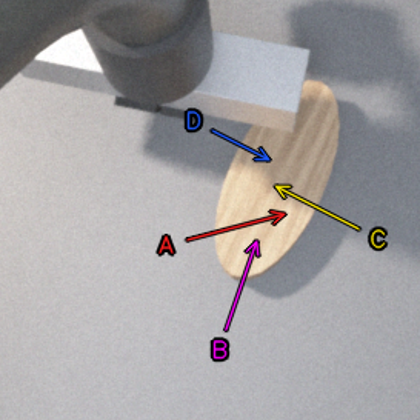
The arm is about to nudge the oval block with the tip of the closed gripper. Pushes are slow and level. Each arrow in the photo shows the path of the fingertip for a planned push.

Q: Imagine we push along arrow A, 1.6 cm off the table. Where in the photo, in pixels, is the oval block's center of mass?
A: (276, 182)

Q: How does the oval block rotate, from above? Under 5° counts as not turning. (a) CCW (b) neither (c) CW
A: a
